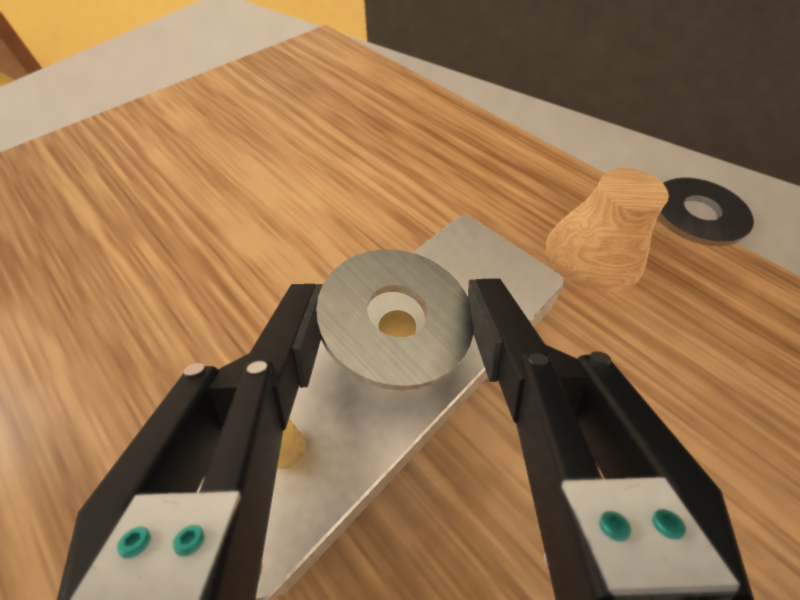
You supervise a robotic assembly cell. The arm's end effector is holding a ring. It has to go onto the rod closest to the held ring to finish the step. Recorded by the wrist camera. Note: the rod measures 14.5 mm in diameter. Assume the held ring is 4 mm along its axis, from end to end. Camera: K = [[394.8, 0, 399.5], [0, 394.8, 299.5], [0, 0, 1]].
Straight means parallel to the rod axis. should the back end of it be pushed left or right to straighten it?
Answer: left
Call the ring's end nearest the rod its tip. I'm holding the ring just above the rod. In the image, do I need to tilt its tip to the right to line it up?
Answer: Yes
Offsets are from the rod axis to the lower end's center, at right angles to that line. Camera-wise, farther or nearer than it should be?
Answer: Nearer
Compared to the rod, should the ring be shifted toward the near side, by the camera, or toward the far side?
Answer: Toward the far side, 3.9 mm.
